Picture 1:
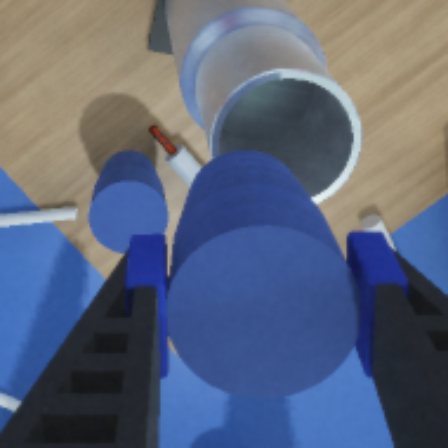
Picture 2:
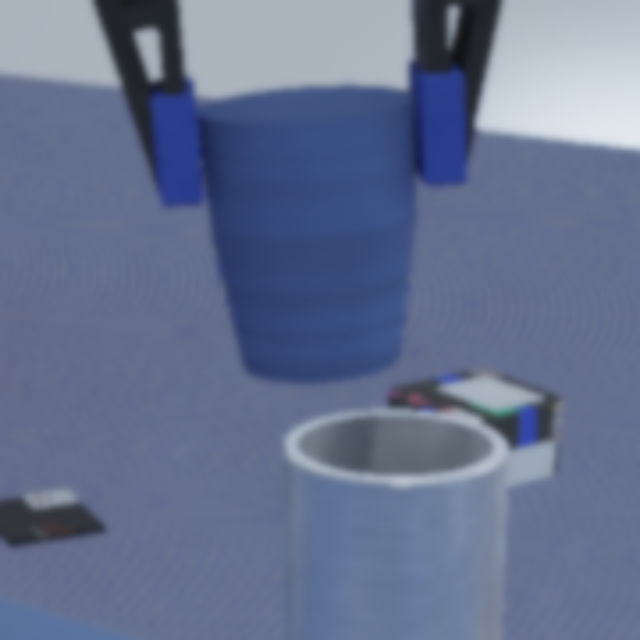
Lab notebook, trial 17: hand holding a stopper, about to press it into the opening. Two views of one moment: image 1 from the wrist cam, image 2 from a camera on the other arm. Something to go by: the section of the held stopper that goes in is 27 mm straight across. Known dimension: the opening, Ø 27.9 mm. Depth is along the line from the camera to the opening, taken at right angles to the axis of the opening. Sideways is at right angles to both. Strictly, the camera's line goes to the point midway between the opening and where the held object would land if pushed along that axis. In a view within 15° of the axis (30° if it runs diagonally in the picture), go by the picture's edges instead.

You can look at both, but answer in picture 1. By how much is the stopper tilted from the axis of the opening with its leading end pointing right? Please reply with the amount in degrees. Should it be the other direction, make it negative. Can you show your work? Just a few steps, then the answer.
Leading end at (244, 202)
30 mm back along its center line: (259, 295)
If it were straight, that would be at (272, 296)
The difference has a component of 11.8 px left
At about 6.56 px/mm, that's 11.8 / 6.56 = 1.8 mm
Its rear end leans asin(1.8 / 30) = 3° that way, so its leading end points right
Final answer: 3

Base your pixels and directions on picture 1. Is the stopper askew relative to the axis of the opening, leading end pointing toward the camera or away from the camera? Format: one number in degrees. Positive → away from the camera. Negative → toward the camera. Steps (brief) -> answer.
If it were straight, the stopper would be seen about 28° from end-on
It's seen about 27° from end-on
Its rear end leans 28 - 27 = 1° toward the camera, so its leading end points away from the camera
Final answer: 1

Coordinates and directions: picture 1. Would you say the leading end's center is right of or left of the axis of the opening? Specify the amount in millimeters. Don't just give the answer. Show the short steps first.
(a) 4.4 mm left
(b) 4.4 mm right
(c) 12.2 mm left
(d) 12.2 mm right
Leading end at (244, 202), opening at (286, 142)
Gap along the axis ≈ 14.1 mm
Pushed straight in, it lands at (234, 170)
Its miss has a component of 58.7 px left
Scale that way ≈ 4.82 px/mm
Offset = 58.7 / 4.82 = 12.2 mm
Final answer: c
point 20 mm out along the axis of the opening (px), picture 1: (308, 186)
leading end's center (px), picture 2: (321, 360)
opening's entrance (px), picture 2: (395, 444)
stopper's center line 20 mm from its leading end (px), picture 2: (312, 215)
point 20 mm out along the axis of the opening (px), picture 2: (397, 306)
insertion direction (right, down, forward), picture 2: [0.01, 0.93, 0.36]
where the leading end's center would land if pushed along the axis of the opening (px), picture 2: (321, 458)
